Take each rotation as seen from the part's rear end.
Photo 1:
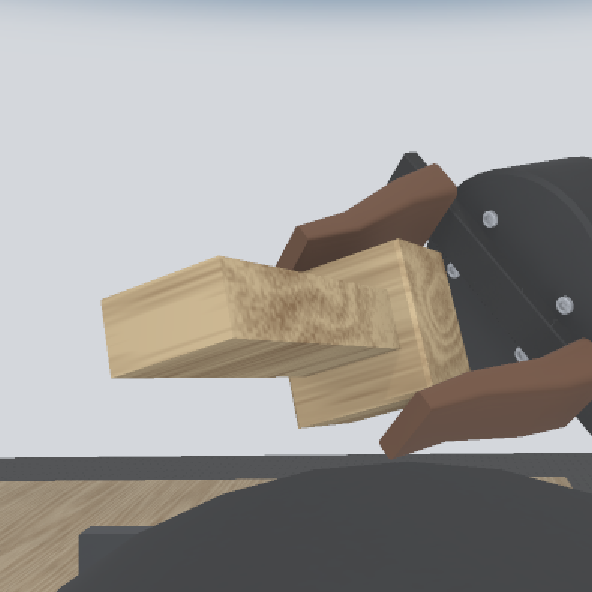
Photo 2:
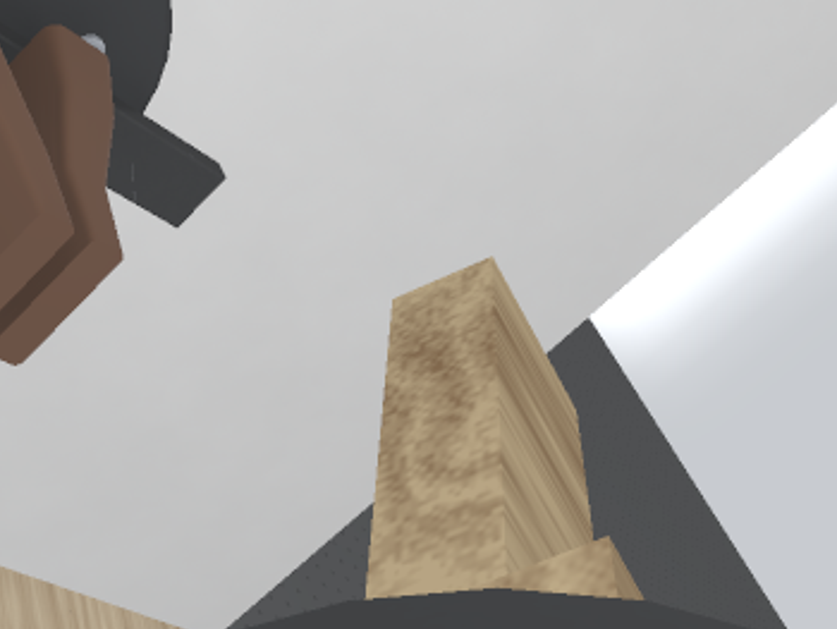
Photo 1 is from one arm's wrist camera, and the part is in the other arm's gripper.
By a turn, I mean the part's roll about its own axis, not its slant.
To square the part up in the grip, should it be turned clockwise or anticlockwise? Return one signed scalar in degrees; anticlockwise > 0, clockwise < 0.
-25

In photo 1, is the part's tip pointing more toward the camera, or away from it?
Toward
